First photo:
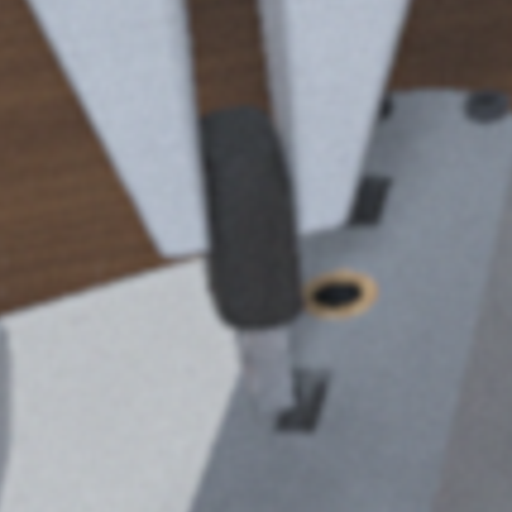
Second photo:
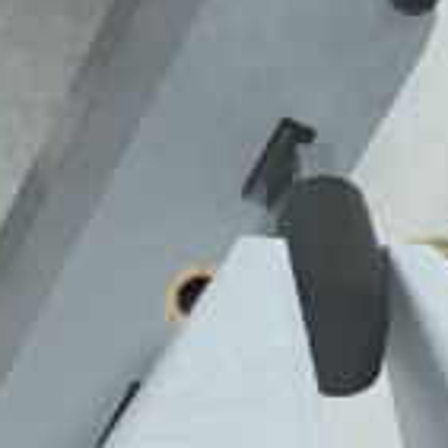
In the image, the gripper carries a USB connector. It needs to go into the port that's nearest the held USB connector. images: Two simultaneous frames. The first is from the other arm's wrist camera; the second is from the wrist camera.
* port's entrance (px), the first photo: (303, 400)
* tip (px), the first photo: (265, 385)
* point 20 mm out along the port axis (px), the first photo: (284, 262)
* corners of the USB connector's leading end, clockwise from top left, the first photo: (237, 364), (273, 357), (294, 408), (257, 415)
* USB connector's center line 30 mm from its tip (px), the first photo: (240, 163)
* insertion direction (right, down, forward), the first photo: [0.11, 0.86, 0.49]
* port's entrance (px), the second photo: (277, 164)
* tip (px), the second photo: (309, 185)
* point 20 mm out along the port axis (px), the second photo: (298, 233)
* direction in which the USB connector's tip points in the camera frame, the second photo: [0.03, -0.40, 0.91]
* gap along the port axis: 1.8 mm
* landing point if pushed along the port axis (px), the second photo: (307, 180)
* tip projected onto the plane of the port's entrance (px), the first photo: (267, 397)
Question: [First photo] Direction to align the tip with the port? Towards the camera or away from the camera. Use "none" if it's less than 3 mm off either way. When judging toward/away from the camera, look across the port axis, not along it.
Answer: none
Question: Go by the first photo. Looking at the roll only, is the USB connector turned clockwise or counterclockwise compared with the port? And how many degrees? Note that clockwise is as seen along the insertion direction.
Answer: counterclockwise, 25°
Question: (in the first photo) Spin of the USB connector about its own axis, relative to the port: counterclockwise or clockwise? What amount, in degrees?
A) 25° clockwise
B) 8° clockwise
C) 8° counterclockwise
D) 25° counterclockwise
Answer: D
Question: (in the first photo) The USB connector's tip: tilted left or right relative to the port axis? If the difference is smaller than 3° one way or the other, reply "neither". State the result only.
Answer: neither
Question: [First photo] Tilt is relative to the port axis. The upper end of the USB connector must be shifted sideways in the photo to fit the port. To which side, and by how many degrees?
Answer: Left, 2°
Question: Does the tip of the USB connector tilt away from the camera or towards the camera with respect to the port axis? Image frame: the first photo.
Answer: towards
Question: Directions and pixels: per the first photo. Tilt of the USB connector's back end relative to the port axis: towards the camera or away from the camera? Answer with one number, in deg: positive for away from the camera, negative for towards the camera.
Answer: 5
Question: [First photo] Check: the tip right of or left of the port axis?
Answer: left
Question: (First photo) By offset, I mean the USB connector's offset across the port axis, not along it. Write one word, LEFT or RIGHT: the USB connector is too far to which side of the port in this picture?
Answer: LEFT
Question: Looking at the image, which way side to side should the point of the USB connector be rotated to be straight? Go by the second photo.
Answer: Left
